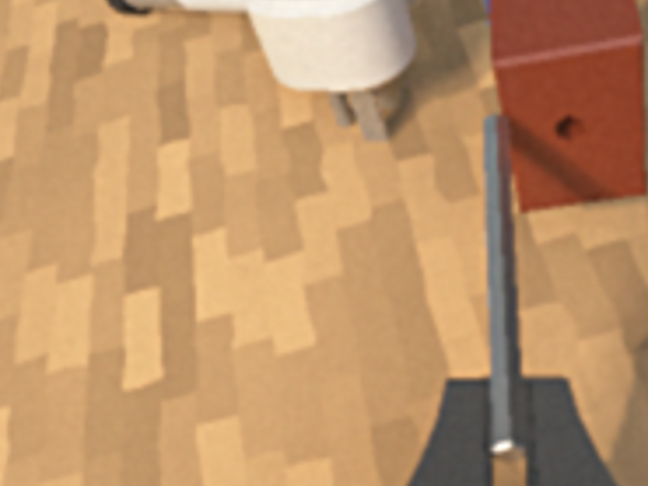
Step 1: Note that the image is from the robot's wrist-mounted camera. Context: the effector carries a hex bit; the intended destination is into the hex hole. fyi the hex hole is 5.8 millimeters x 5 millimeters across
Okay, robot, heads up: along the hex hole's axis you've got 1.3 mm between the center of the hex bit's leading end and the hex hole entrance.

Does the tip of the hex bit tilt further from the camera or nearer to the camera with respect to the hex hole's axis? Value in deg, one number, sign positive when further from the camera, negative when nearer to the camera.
0

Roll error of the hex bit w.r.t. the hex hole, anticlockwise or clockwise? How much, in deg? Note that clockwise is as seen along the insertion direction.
Unclear from this view: somewhere between 35° clockwise and 1° anticlockwise. I'd look again from closer, or from another side.

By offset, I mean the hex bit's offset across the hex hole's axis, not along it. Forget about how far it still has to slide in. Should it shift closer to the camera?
No

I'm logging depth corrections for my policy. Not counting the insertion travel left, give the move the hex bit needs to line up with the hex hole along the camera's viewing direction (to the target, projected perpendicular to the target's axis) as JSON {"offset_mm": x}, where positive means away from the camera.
{"offset_mm": 4.0}
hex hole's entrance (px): (569, 128)
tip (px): (495, 123)
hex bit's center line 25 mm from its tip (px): (499, 224)
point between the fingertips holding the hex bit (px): (506, 384)
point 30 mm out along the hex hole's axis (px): (583, 250)
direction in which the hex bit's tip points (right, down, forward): [0.00, -0.82, 0.57]
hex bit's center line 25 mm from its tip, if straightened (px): (499, 224)
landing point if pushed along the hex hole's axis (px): (495, 118)
